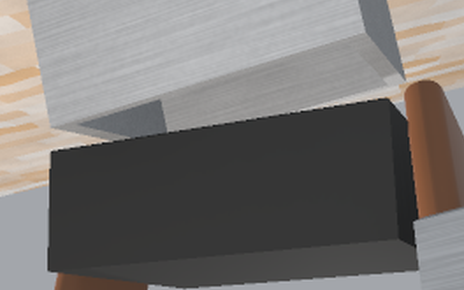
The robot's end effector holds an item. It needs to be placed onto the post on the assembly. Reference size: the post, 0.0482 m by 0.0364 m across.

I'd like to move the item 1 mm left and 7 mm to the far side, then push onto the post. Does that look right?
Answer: Not yet. That move goes the wrong way. Swing the item's back end 10° right and 5° to the far side, pivoting on its leading end. Turn it 3° clockwise, as seen from its back end. Shift the item 1 mm left and 7 mm to the near side. Then push it straight on.
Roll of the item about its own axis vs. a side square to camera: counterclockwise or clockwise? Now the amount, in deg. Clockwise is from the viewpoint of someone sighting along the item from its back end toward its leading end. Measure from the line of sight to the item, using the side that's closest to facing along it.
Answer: counterclockwise, 23°
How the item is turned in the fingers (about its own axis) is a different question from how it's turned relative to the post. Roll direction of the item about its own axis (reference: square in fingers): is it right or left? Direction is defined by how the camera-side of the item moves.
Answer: right
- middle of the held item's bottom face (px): (263, 157)
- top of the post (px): (243, 103)
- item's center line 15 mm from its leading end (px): (266, 246)
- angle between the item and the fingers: 25°
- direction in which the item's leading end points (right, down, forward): [-0.04, -0.98, 0.20]
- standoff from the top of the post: 8 mm
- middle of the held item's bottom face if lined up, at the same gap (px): (254, 152)
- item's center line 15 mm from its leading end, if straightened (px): (281, 245)
